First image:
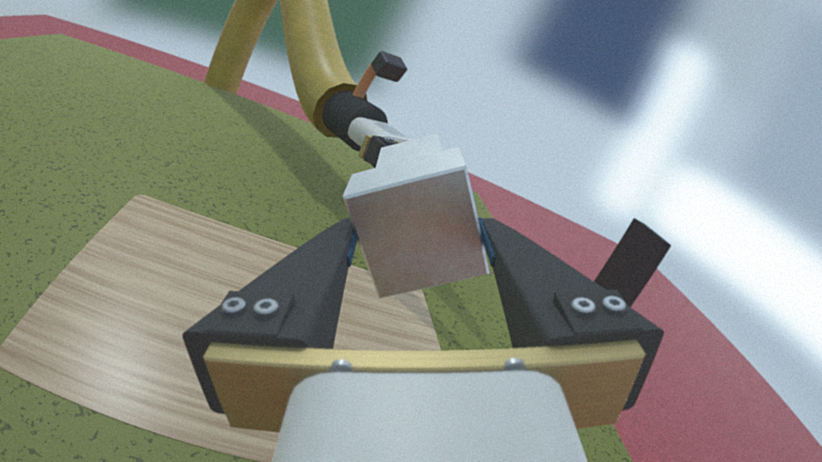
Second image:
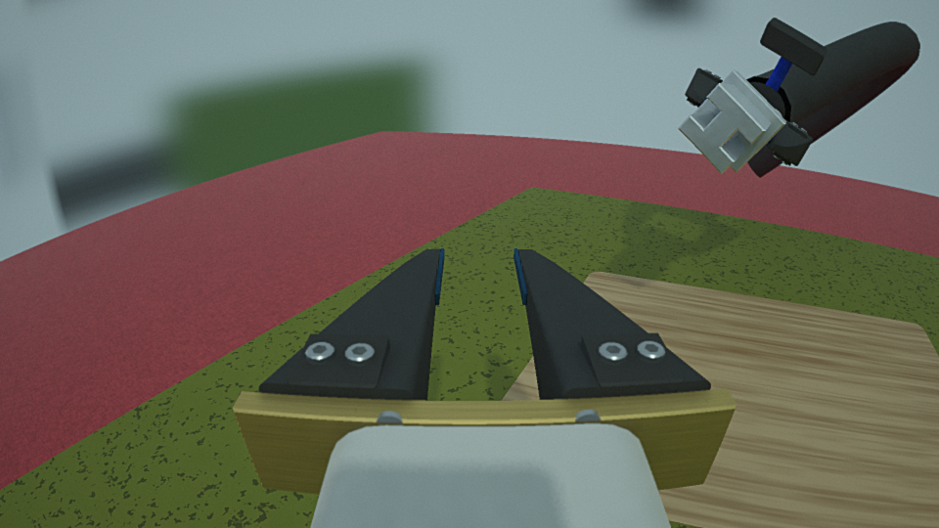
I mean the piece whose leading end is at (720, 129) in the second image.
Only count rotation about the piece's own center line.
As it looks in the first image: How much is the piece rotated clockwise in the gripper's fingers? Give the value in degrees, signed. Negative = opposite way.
-14.9

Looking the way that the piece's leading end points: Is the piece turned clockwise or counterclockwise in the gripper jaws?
Counterclockwise

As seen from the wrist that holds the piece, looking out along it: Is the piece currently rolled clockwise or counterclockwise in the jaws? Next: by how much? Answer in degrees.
14.9 deg counterclockwise
